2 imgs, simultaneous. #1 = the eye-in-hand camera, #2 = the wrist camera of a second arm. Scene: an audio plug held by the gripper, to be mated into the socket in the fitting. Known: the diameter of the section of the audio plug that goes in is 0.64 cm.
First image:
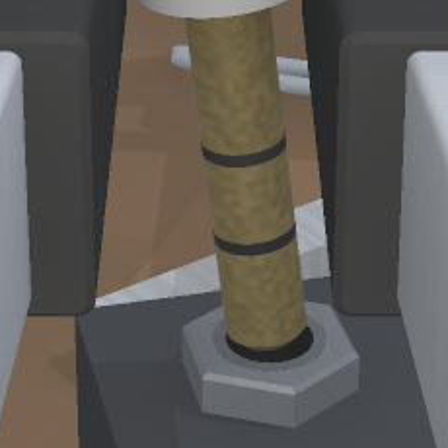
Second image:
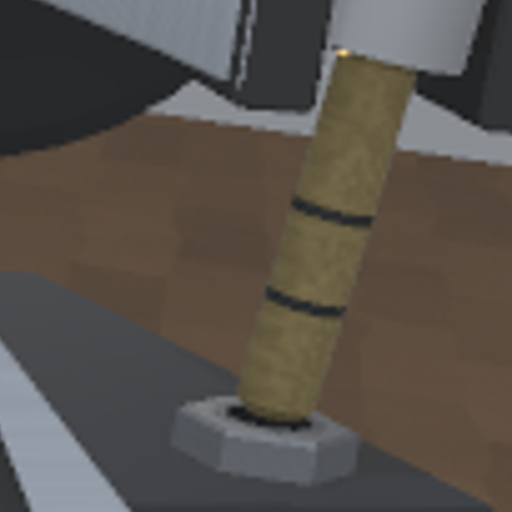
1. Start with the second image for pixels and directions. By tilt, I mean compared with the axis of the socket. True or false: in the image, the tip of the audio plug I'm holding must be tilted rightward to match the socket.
True
